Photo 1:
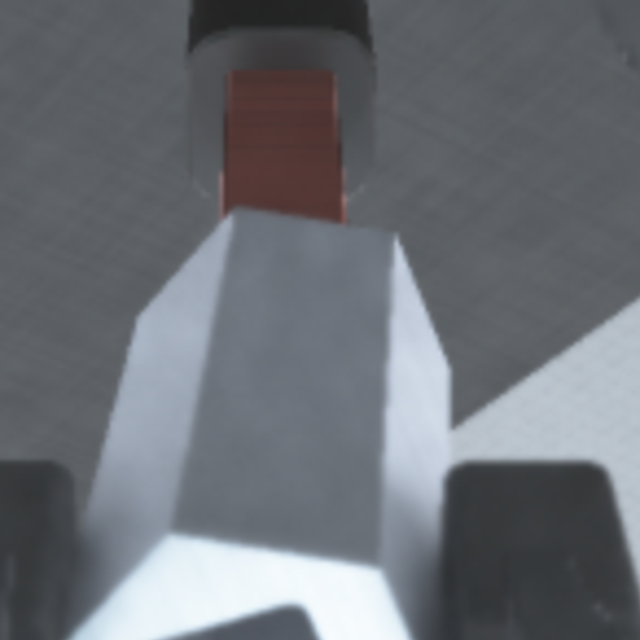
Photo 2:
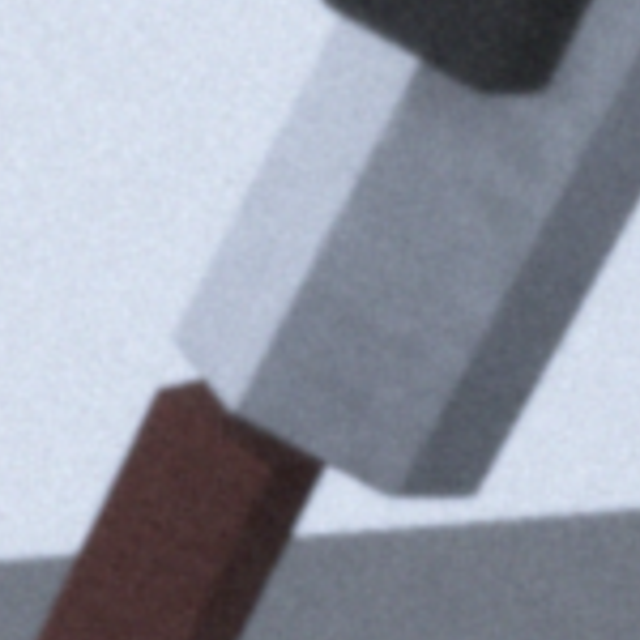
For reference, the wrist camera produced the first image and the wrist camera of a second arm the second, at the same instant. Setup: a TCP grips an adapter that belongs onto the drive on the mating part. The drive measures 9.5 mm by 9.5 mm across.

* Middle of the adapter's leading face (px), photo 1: (294, 340)
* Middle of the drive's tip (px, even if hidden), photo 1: (286, 379)
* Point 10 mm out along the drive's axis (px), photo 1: (288, 452)
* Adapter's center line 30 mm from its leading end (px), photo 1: (262, 587)
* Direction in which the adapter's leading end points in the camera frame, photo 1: [0.07, -0.43, 0.90]
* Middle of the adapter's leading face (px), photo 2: (320, 420)
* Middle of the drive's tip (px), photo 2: (247, 419)
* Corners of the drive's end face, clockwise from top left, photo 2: (152, 388), (220, 372), (339, 450), (275, 470)
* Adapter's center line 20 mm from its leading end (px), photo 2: (473, 136)
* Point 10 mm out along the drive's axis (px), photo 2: (315, 282)
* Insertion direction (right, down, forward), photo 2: [-0.40, 0.88, 0.26]
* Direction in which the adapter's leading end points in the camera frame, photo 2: [-0.44, 0.88, 0.20]
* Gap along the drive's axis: 2.8 mm
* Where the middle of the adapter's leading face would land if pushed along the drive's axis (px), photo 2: (301, 458)
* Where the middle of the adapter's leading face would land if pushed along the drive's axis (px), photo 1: (293, 321)
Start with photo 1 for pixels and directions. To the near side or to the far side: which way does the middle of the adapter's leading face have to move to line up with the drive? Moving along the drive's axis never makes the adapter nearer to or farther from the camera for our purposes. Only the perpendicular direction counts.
Far side
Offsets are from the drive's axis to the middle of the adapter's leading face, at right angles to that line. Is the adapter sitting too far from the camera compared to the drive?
No
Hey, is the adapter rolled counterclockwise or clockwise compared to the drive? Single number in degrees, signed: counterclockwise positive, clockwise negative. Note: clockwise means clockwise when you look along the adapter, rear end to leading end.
21
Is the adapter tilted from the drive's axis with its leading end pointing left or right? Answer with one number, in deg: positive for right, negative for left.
4
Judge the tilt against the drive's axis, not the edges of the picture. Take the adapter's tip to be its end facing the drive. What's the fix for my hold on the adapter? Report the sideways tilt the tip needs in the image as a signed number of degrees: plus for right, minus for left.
-4°
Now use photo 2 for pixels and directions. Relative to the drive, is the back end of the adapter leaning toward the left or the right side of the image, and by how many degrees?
Toward the right side, 2 degrees
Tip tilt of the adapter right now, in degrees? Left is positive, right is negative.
+2°
